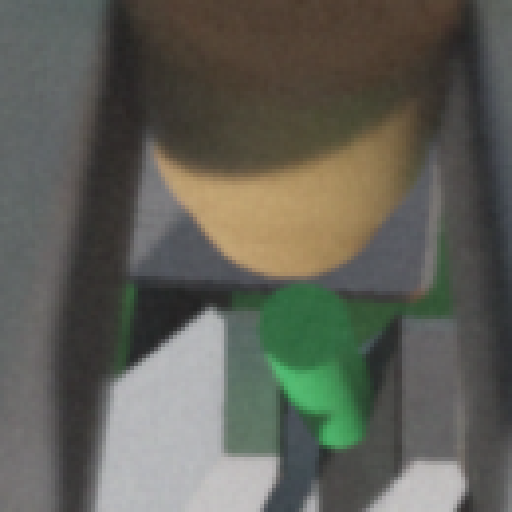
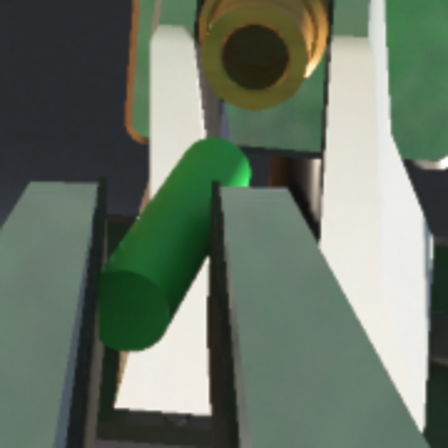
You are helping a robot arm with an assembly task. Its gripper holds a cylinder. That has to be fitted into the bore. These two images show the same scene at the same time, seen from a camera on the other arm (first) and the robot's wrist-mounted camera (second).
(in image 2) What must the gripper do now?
Tilt the cylinder's rear end 6 deg right, pivoting on its tip. Shift the cylinder 0.6 mm right and 1.4 mm towards the camera. Then push it straight in.
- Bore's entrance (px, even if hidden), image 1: (291, 175)
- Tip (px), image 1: (303, 326)
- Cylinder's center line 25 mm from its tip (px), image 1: (334, 397)
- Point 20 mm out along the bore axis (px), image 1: (289, 265)
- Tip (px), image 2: (214, 171)
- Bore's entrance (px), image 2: (254, 58)
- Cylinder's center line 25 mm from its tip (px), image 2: (143, 285)
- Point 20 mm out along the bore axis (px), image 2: (238, 116)
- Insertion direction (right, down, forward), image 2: [0.09, -0.40, 0.91]
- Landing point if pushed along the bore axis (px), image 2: (245, 69)
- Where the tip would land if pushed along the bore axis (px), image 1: (308, 197)
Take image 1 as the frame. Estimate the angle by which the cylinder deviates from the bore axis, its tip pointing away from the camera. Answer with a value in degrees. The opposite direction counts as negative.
0
